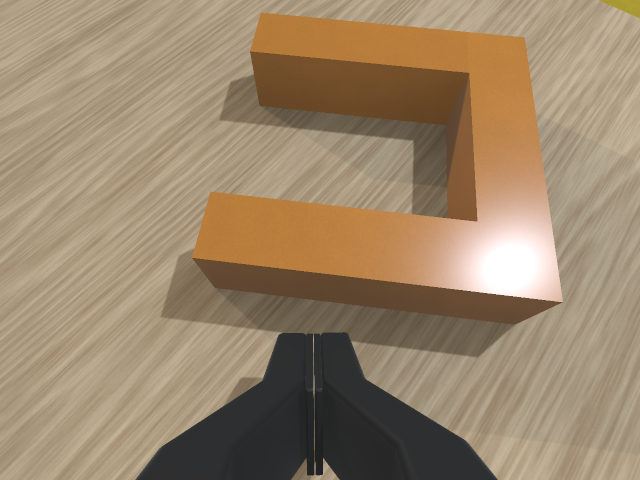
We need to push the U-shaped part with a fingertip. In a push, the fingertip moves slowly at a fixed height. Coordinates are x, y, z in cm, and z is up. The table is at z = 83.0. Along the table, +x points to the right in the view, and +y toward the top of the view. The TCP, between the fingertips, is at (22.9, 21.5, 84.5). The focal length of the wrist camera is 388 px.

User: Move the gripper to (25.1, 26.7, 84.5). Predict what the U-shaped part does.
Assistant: It slides along with almost no turn.

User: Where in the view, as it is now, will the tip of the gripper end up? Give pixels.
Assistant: (383, 201)

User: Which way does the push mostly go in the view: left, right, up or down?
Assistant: up

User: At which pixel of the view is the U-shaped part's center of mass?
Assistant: (403, 158)

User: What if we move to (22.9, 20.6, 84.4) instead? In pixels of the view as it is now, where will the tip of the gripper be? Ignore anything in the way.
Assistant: (313, 406)
